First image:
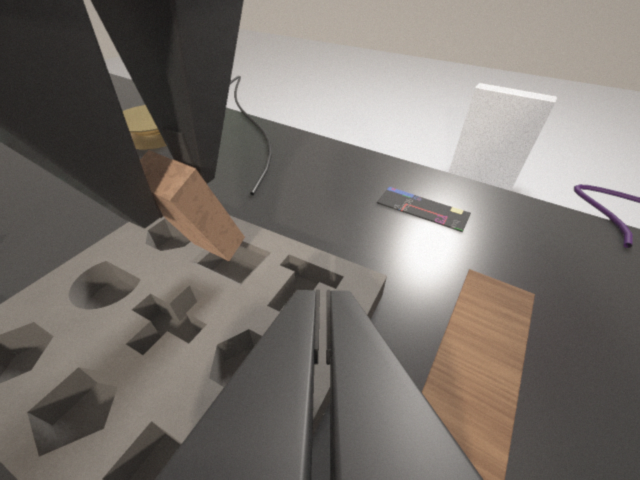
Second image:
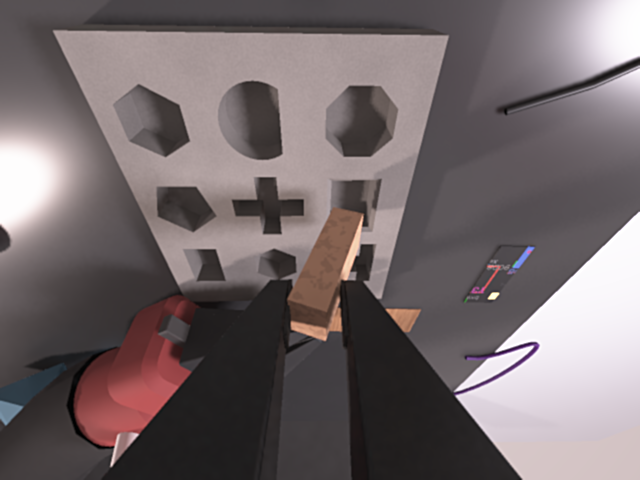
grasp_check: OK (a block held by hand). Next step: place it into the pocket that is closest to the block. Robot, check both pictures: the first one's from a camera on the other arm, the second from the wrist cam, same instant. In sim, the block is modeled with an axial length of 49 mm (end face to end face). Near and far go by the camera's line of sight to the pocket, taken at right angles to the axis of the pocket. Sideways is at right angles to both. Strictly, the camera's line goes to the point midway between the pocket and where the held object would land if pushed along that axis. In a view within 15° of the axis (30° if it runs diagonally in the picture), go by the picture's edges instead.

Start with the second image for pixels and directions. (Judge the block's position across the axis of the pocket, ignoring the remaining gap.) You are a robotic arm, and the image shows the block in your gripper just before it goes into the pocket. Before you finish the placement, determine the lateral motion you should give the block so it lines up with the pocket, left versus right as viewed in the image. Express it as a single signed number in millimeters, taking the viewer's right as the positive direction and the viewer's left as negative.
+4 mm

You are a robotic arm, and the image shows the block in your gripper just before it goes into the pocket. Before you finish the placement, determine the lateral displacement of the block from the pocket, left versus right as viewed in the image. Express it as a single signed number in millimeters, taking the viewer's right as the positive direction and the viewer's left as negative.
-4 mm

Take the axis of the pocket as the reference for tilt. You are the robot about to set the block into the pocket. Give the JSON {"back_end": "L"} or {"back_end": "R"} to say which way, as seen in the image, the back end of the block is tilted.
{"back_end": "L"}

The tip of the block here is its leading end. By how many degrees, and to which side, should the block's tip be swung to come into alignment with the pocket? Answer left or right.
21 degrees, left
